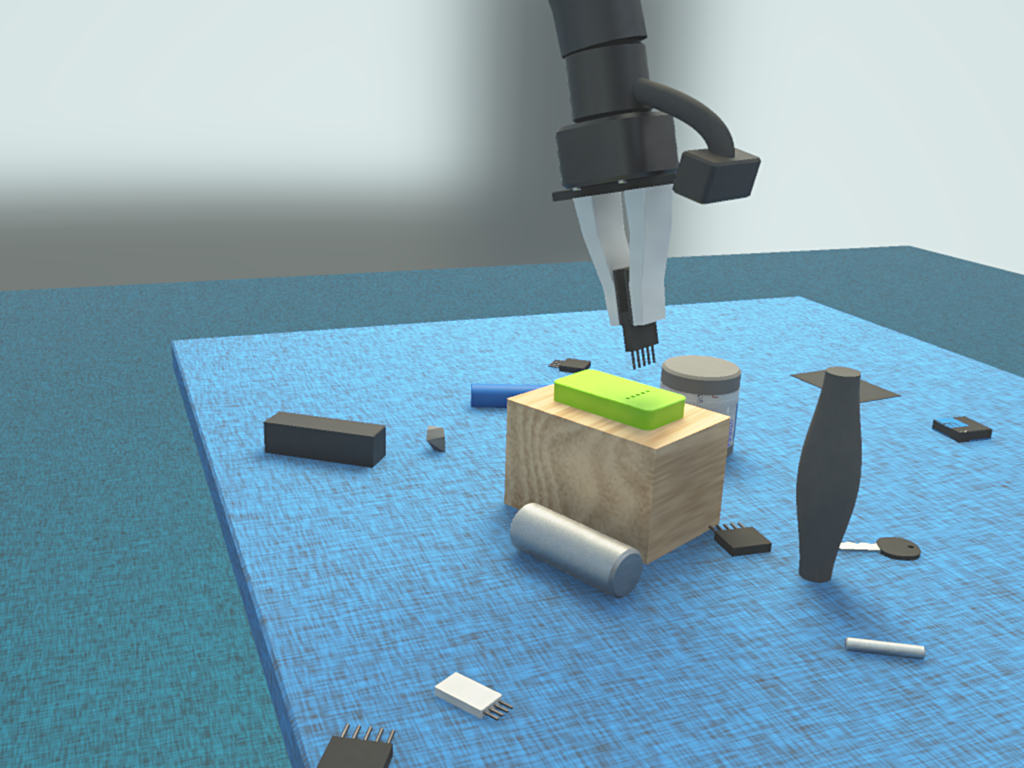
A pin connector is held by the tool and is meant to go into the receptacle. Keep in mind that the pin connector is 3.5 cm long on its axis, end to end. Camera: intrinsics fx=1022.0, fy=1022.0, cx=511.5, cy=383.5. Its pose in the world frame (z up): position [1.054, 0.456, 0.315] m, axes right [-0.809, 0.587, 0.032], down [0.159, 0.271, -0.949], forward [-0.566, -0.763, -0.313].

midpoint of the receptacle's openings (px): (638, 394)
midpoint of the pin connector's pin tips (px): (644, 366)
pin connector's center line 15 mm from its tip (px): (641, 341)
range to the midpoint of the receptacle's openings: 63.1 cm
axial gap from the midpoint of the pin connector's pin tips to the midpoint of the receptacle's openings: 17.4 mm
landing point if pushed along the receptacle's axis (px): (642, 393)

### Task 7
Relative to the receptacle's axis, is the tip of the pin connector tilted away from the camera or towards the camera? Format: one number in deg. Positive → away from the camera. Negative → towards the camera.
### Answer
-7

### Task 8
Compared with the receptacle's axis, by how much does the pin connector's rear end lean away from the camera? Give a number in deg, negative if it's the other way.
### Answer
7

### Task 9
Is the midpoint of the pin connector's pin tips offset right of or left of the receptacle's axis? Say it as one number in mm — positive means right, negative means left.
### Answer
2.6

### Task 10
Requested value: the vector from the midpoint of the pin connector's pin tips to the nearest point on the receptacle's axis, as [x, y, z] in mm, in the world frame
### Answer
[4.5, 0.9, 0.0]

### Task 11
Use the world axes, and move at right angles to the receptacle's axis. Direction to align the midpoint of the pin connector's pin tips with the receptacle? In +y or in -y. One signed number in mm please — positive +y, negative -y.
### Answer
0.9

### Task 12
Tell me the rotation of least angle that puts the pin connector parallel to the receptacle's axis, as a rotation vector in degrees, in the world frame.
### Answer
[-13, -3, 0]

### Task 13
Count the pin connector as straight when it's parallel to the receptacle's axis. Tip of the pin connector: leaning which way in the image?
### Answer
Right

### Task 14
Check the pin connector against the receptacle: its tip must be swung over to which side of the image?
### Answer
Left

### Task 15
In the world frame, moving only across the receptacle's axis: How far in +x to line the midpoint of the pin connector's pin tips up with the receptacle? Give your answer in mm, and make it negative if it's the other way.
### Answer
4.5

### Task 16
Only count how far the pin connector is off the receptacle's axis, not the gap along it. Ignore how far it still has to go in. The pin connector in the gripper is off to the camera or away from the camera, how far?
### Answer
Away from the camera, 3.7 mm.

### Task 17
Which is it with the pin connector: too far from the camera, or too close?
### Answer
Too far from the camera, 3.7 mm.
